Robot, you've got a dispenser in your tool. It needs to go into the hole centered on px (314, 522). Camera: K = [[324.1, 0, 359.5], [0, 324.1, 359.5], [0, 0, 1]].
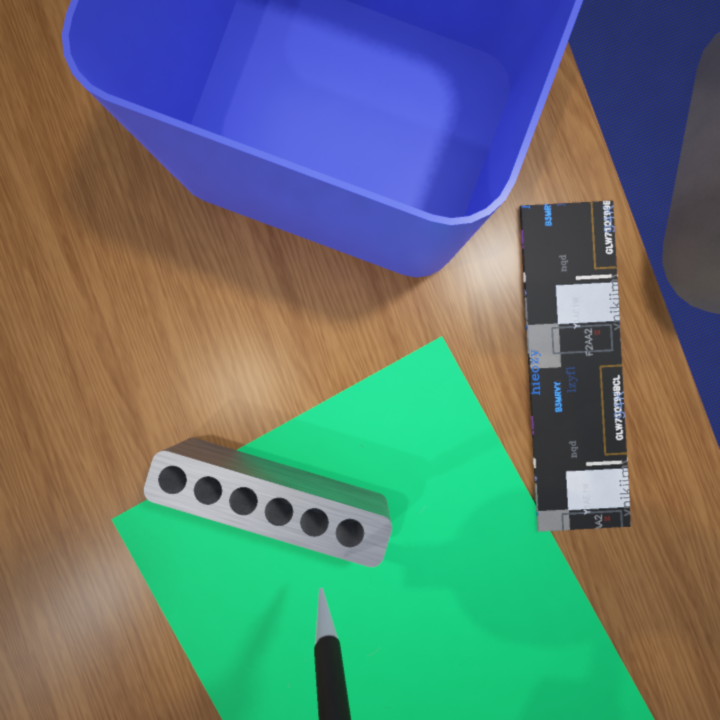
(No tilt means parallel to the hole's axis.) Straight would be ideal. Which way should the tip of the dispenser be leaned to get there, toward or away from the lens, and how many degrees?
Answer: Away from the lens, 8°
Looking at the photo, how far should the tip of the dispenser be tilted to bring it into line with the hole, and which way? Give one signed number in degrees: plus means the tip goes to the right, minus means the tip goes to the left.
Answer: 14°
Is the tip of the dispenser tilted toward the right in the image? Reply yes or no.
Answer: no
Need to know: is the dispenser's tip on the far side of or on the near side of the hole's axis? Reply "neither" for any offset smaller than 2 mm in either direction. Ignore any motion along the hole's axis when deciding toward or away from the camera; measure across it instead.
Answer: Far side
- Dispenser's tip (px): (321, 589)
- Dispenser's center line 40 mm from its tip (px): (331, 685)
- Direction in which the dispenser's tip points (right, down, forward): [-0.21, -0.18, 0.96]
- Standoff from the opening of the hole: 0.0124 m
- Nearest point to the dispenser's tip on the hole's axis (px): (310, 535)
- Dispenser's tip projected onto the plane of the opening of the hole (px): (323, 572)
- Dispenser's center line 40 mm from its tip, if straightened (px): (307, 669)
